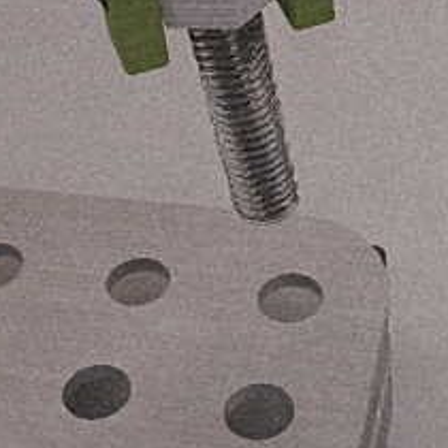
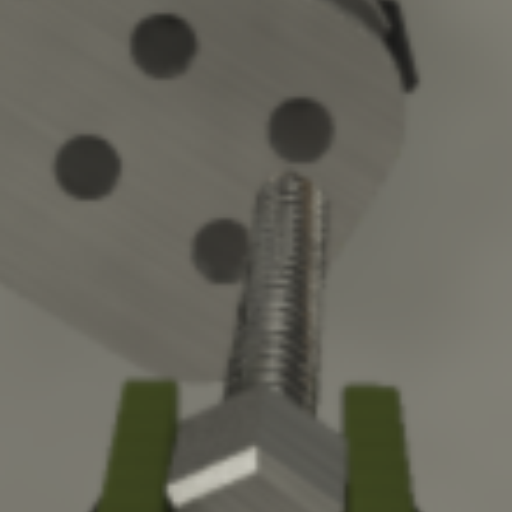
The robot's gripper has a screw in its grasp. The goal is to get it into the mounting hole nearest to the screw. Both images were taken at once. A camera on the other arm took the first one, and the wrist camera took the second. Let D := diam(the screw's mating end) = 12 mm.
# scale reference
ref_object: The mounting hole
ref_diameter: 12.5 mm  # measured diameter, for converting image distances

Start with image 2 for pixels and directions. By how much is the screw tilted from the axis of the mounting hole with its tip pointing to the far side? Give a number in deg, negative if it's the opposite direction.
0.3
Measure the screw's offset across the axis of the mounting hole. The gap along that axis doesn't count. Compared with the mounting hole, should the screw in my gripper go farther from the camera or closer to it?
It should go farther from the camera.
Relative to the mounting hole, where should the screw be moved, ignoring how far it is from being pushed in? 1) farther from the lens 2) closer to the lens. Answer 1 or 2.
1
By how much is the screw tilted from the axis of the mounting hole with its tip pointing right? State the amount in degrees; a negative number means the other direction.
4.6
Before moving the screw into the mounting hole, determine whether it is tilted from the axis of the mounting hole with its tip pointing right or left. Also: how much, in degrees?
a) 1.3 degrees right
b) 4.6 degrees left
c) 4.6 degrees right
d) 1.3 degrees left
c
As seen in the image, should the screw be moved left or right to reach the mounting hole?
Right
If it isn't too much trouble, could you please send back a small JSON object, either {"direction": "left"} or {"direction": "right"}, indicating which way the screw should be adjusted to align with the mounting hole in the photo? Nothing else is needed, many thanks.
{"direction": "right"}
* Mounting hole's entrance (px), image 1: (290, 297)
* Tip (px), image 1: (267, 202)
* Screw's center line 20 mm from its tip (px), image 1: (247, 116)
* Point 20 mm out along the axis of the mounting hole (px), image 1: (281, 221)
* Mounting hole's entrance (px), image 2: (300, 130)
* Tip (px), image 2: (292, 205)
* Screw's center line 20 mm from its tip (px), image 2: (281, 301)
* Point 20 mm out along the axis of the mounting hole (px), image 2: (302, 203)
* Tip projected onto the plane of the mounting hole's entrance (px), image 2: (291, 119)
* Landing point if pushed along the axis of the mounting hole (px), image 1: (278, 292)
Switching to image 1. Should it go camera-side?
Yes.
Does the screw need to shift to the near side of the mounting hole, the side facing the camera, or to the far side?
near
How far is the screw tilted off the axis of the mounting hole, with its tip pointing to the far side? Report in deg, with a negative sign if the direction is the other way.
1.0
